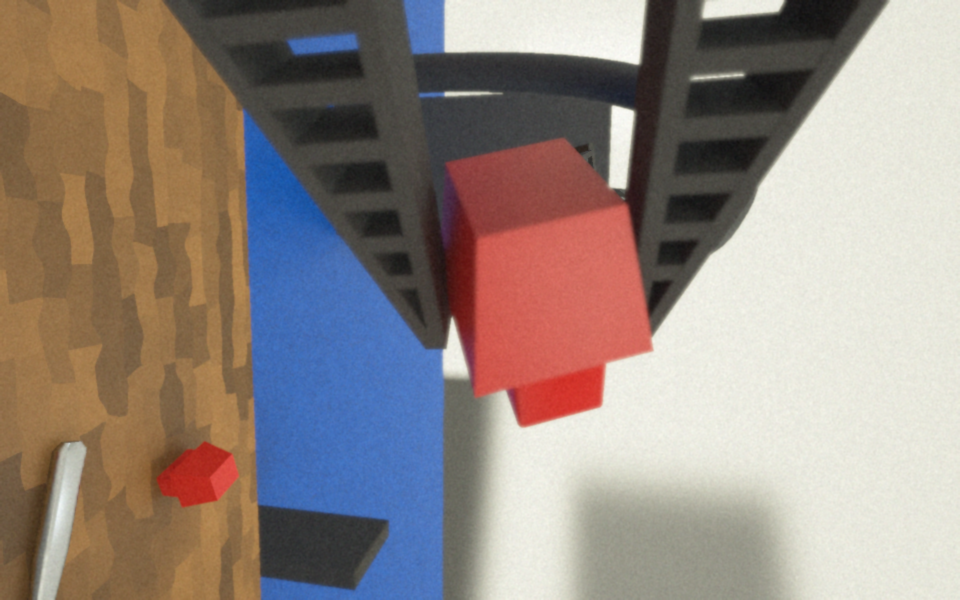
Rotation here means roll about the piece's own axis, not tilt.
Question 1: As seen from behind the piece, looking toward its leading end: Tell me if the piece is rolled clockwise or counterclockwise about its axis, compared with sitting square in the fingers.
Counterclockwise

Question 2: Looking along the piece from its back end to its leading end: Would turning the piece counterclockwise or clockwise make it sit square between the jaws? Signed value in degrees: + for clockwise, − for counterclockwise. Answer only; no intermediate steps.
17

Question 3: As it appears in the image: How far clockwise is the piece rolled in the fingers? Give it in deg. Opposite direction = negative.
-17

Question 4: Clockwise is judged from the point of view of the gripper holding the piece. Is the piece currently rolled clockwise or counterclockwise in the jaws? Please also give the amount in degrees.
Counterclockwise, 17°
